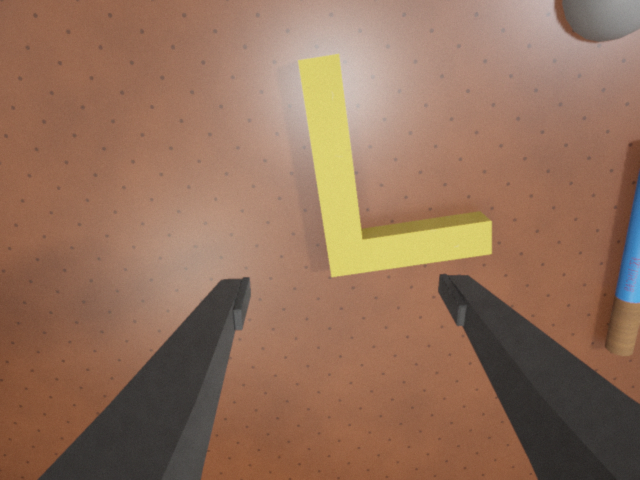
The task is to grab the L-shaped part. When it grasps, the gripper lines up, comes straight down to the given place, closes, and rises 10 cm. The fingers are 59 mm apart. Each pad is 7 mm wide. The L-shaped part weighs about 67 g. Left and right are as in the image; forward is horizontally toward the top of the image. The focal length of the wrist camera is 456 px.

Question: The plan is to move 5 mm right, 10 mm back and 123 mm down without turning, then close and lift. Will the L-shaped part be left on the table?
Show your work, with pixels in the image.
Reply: Open fingertips: (285, 201) and (388, 199)
Their height above the table: 12 mm
Way in: clear.
The fingers overlap it by 6 mm from their tips.
Width at the pads: 21 mm
Once gripped, the pads press on it about 10° from head-on.
Weight: about 67 g
Center of mass: (369, 199), 17 mm horizontally from the middle of where it's gripped
The pads can hold that.
Answer: No

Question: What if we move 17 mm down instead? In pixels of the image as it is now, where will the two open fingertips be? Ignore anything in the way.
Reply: (256, 263) and (425, 260)

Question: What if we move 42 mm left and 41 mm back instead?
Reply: (135, 394) and (306, 390)

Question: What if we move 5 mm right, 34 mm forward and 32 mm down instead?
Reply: (271, 156) and (438, 154)

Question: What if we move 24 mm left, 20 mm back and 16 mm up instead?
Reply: (166, 373) and (365, 369)

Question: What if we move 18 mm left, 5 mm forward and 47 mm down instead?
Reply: (219, 221) and (364, 219)

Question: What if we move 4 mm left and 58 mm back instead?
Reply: (247, 430) and (410, 426)

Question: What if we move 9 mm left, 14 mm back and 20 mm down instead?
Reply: (235, 294) and (396, 291)

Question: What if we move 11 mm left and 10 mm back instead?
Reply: (217, 313) and (400, 310)
